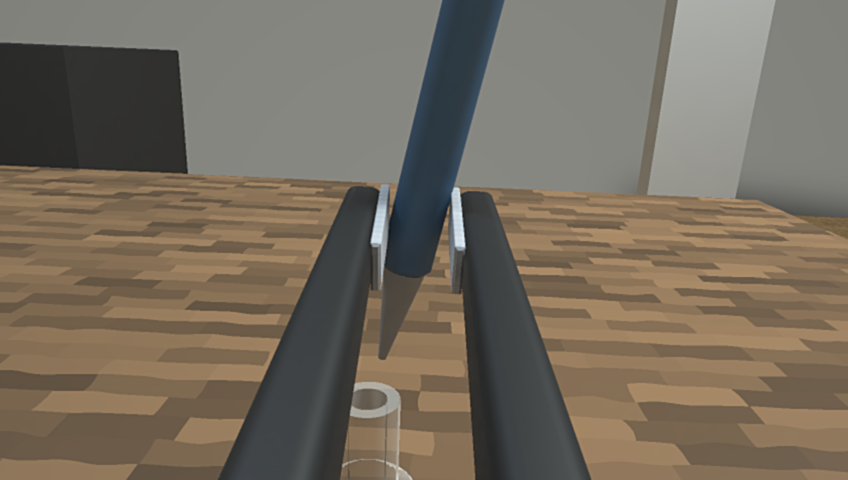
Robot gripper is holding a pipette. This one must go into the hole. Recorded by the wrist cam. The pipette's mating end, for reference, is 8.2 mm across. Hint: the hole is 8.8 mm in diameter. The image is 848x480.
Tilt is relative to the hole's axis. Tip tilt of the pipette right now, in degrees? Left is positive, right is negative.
+11°

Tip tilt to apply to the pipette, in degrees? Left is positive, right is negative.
-11°

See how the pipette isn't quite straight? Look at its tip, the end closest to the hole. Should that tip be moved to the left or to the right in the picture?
Right

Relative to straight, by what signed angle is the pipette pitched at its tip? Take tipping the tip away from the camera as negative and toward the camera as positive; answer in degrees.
-2°

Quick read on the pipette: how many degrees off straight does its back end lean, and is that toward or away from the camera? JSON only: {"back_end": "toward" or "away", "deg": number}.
{"back_end": "toward", "deg": 2}

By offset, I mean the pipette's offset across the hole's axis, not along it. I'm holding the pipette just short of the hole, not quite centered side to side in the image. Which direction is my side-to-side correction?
Leftward.

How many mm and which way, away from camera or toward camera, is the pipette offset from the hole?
8.1 mm toward the camera.

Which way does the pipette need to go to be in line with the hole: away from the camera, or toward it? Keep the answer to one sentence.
It needs to go away from the camera.
